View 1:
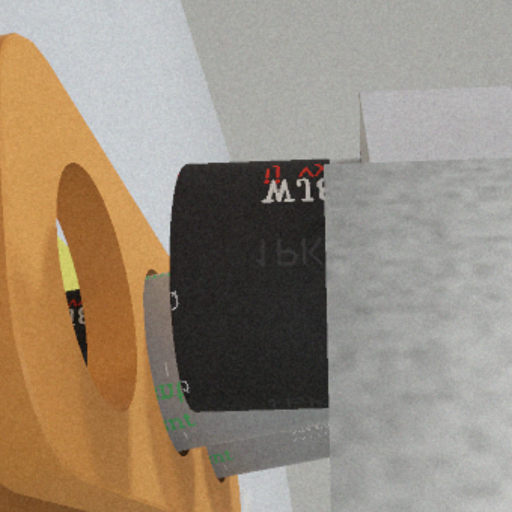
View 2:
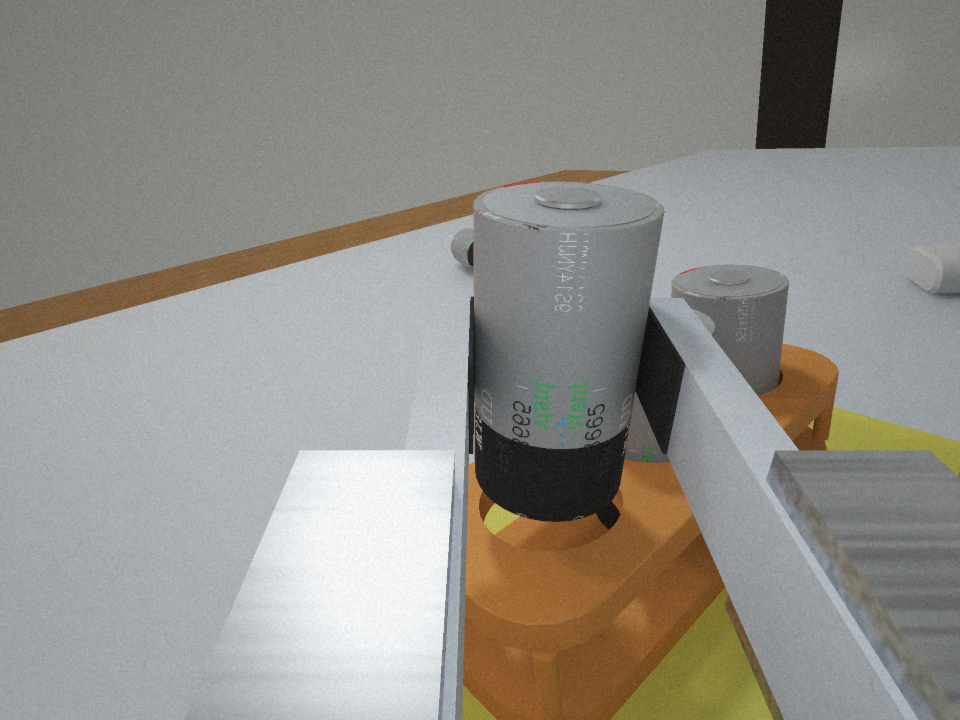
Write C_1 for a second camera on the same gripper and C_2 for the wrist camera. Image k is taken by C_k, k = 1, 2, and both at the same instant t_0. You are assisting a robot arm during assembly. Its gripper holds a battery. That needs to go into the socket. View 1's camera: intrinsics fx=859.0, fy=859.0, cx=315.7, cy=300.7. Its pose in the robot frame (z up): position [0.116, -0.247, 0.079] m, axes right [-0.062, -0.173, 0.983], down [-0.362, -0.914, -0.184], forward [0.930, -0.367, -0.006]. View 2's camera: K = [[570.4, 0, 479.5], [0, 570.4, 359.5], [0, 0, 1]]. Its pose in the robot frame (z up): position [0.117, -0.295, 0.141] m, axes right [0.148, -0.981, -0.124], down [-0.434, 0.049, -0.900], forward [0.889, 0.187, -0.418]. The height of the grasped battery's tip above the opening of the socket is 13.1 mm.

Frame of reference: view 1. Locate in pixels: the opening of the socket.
[101, 287]

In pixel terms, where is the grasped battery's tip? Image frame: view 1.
[191, 288]

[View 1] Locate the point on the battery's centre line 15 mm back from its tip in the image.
[302, 284]

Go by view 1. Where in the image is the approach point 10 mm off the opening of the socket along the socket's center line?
[171, 274]

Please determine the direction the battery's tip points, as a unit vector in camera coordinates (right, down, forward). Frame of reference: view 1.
[-1.00, 0.03, 0.02]

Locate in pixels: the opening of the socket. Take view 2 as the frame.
[549, 499]

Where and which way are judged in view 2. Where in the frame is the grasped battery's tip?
[546, 469]

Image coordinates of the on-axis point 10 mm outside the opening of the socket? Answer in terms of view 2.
[546, 465]

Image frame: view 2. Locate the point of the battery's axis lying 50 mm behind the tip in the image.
[562, 261]

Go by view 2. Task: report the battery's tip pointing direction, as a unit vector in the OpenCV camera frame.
[0.00, 0.87, 0.50]

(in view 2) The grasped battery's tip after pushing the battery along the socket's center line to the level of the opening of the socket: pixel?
[551, 514]

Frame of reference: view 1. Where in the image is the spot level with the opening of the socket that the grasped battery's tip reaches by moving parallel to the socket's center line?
[95, 306]

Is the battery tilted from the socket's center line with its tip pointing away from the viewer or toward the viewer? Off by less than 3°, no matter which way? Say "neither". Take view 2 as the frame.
Away

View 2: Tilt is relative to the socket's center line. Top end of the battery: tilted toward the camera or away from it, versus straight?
Toward

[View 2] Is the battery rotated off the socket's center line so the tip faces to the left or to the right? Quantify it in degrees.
Left, 7°

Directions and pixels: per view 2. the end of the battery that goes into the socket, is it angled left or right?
left

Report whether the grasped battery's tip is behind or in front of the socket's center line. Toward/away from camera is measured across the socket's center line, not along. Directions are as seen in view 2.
In front
